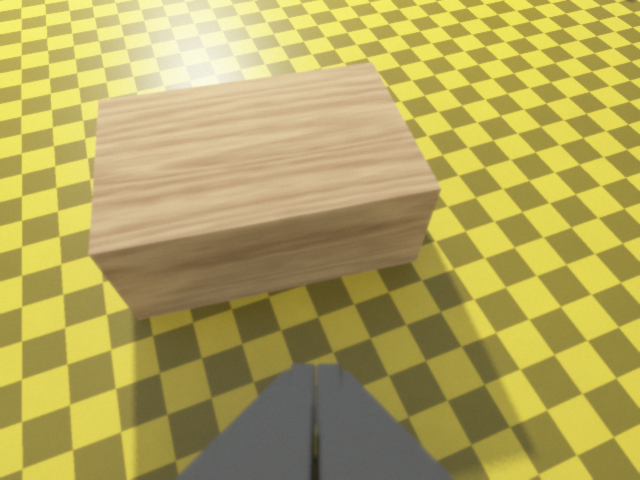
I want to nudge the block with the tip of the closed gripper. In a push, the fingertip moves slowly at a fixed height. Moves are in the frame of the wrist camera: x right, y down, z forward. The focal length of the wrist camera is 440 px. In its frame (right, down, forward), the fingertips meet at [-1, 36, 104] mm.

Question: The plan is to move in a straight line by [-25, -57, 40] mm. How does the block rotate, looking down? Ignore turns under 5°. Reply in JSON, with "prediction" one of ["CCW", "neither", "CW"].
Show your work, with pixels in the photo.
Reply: The push goes from [315, 393] to [240, 176].
In the photo, it goes mostly up.
The center of mass is at [262, 183].
The push's line passes left of the center of mass.
Pushing up, left of the center of mass, turns it clockwise.
Answer: {"prediction": "CW"}
